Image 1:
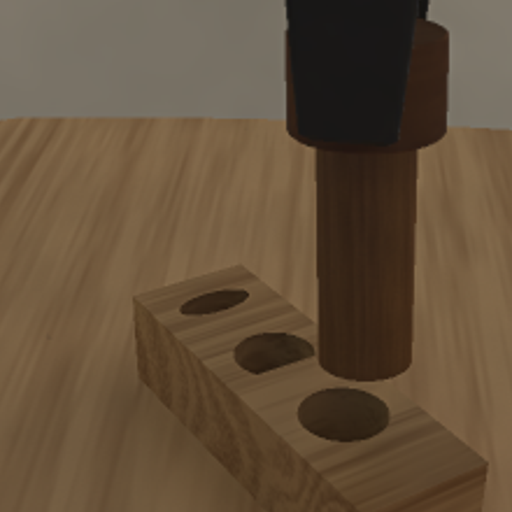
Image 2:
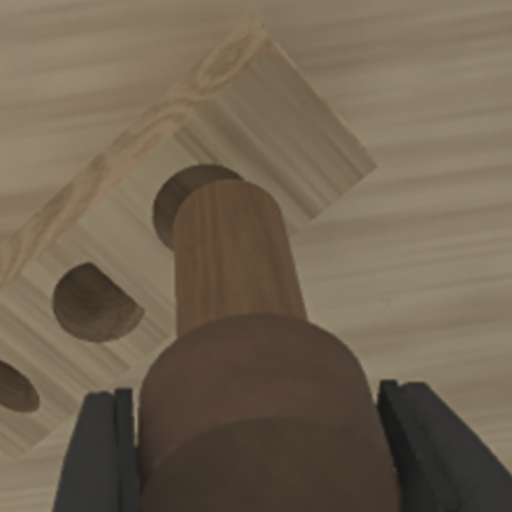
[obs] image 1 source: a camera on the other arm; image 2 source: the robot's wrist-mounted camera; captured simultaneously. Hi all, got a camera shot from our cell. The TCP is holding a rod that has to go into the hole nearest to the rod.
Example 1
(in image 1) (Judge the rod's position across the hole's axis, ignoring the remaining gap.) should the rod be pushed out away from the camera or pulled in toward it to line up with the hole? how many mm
pushed out away from the camera, 3 mm
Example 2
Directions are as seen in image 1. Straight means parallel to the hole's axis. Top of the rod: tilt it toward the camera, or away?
Toward
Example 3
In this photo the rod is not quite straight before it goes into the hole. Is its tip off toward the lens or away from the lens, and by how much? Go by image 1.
Toward the lens, 4°
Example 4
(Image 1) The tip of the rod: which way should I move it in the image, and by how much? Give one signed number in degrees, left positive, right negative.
2°
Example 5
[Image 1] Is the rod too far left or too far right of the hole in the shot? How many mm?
Right, 4 mm
